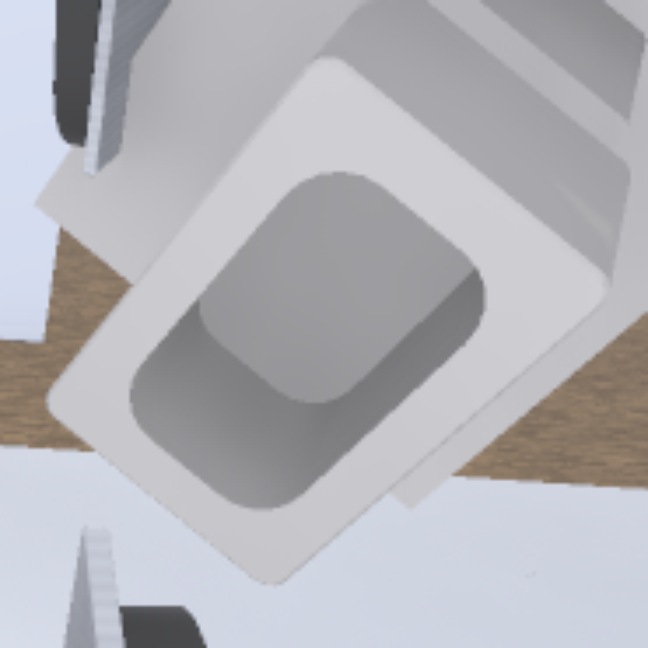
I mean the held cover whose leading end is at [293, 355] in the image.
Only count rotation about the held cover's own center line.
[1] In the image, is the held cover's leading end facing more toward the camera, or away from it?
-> toward

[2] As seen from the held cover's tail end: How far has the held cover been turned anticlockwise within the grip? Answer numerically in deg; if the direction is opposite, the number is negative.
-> 29

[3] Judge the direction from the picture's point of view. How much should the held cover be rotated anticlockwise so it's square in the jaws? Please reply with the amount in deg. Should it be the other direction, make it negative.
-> 29
